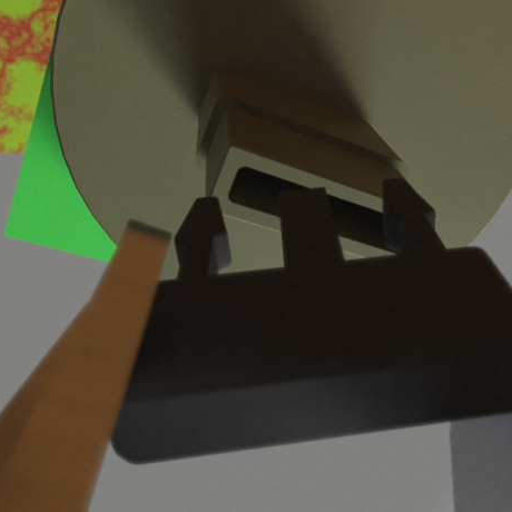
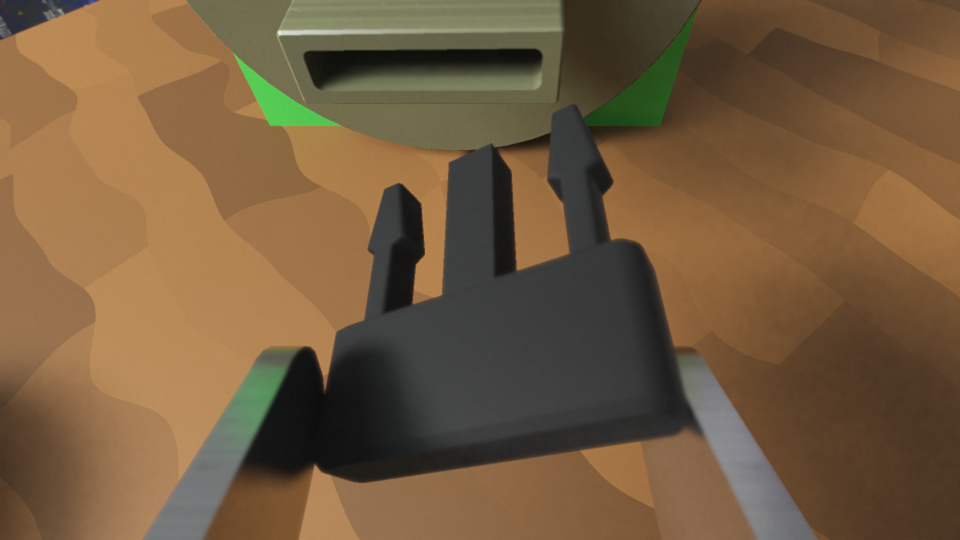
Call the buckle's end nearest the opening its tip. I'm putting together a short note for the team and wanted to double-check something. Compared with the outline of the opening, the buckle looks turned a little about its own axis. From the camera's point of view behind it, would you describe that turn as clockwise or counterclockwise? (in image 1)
Counterclockwise
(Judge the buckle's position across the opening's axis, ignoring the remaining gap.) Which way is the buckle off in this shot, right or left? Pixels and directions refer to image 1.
It's off to the left.
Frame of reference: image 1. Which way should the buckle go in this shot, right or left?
It should go right.
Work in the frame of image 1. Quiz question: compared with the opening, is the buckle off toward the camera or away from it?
Toward it
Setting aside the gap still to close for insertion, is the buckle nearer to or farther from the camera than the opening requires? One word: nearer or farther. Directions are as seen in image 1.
nearer
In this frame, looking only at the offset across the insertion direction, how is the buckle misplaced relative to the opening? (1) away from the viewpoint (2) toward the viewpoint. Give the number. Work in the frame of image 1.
2
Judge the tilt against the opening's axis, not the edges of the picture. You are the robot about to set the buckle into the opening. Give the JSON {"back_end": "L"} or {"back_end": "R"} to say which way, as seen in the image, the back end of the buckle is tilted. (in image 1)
{"back_end": "L"}
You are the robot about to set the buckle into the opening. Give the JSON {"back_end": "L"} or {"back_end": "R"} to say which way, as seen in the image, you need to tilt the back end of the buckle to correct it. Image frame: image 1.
{"back_end": "R"}
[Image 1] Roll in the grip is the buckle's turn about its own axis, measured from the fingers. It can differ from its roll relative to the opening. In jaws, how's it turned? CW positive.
-30.1°
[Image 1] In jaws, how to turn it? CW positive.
+30.1°
